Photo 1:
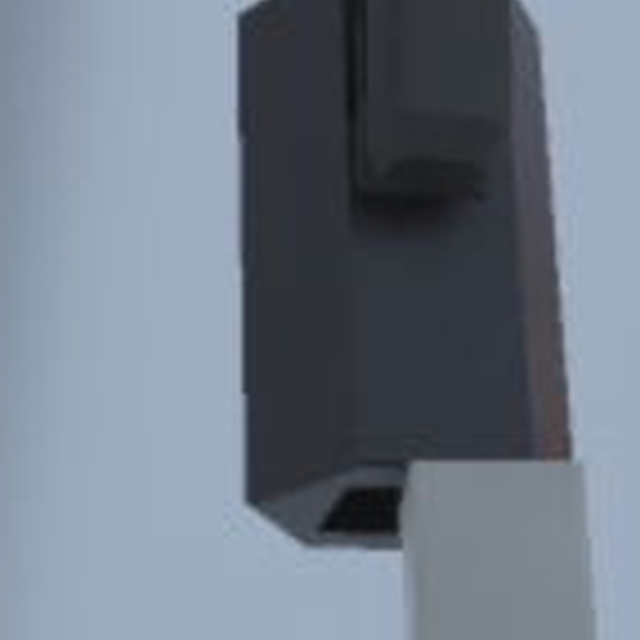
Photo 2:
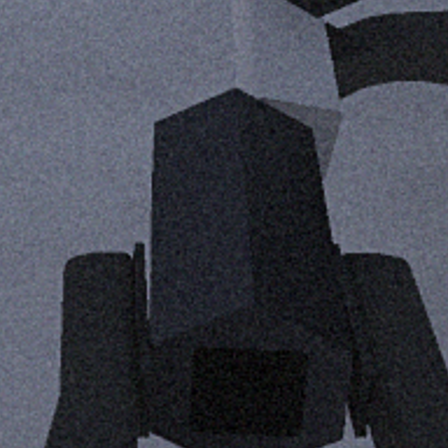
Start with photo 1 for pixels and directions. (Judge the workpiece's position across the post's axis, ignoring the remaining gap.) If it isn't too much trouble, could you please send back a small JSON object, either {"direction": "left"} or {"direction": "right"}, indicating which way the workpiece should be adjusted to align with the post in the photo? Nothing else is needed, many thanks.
{"direction": "right"}

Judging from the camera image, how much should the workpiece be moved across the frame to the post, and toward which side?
4 mm toward the right

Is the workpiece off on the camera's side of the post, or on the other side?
the other side

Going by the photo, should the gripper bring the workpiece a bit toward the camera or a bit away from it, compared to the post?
A bit toward the camera, 6 mm.

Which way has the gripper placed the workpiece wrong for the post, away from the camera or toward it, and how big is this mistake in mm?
Away from the camera, 6 mm.
